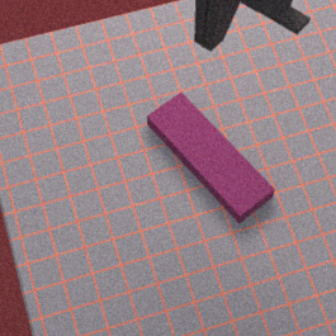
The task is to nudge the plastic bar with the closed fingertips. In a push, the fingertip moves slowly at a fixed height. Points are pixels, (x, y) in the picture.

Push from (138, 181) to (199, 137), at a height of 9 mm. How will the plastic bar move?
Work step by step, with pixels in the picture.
In the picture, it goes mostly right.
The center of mass is at (209, 156).
The push's line passes above the center of mass.
Pushing right, above the center of mass, turns it clockwise.
Answer: It slides, and turns clockwise by about 30° (seen from above).
